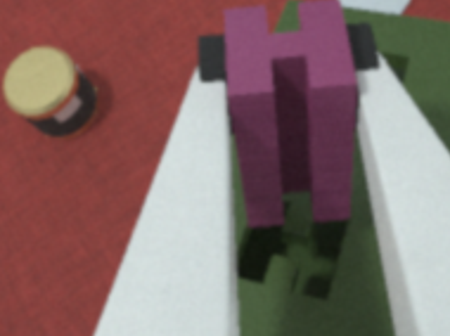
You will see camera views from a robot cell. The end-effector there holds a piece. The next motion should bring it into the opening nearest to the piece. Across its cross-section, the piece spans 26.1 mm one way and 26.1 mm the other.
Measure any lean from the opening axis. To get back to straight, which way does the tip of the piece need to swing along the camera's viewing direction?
Toward the camera
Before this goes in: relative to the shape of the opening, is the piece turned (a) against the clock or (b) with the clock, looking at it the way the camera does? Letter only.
a
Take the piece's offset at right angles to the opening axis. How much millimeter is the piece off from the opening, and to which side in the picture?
1.7 mm to the right
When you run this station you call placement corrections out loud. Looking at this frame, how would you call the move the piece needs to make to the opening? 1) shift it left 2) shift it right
1
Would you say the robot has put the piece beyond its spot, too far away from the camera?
Yes
